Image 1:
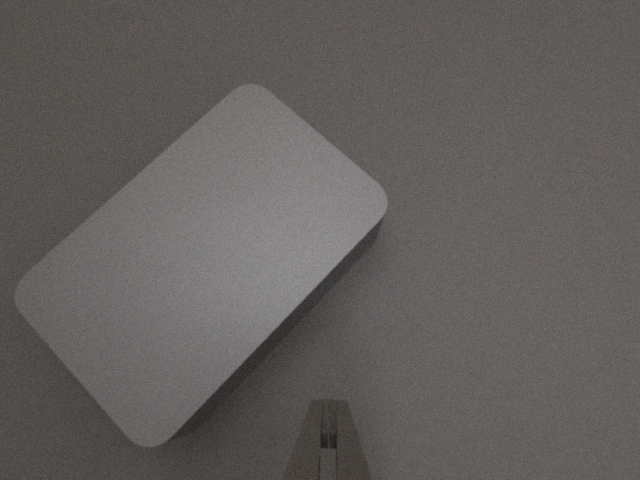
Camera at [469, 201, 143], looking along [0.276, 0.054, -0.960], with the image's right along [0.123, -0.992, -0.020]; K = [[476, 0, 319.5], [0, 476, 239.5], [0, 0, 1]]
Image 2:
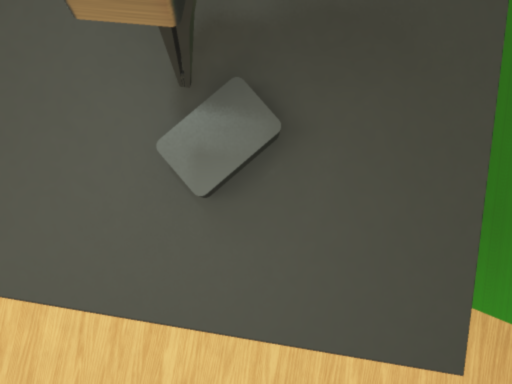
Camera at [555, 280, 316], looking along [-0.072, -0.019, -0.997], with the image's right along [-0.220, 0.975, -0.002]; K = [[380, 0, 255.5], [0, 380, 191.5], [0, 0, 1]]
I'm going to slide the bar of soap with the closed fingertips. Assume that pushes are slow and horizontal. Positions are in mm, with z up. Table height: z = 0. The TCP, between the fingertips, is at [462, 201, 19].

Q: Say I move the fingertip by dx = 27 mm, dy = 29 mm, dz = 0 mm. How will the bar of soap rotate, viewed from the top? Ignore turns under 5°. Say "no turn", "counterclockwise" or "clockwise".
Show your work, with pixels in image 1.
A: The push goes from [329, 406] to [235, 283].
In image 1, it goes mostly up.
The center of mass is at [216, 258]. Projected to the push's height, it's at [211, 252].
The push's line passes through the center of mass.
Pushing up, through the center of mass, slides it with almost no turn.
Answer: no turn
